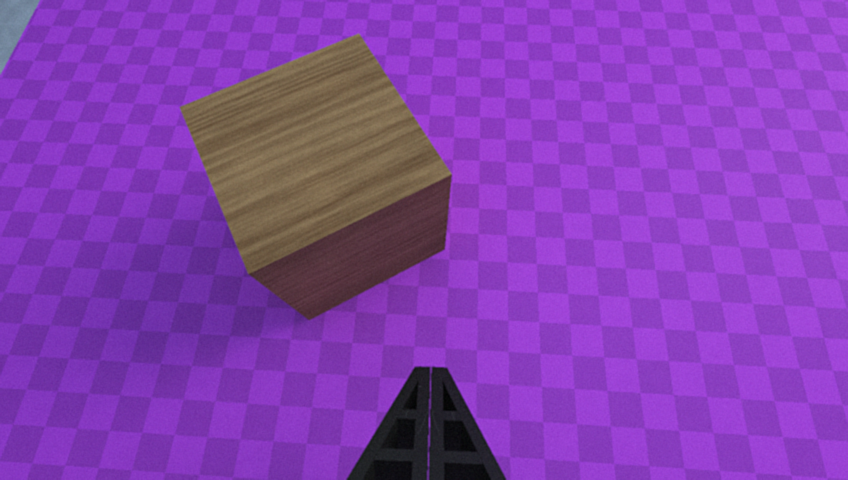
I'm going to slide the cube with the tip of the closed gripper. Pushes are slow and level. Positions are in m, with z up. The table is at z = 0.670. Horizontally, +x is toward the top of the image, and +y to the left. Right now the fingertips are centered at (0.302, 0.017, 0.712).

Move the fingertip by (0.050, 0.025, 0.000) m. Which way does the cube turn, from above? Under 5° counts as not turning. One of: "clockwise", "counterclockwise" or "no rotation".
no rotation

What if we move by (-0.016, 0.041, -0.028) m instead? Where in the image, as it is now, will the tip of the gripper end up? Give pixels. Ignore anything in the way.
(294, 452)

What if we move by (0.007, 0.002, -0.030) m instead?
(423, 372)

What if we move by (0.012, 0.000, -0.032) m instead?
(430, 357)
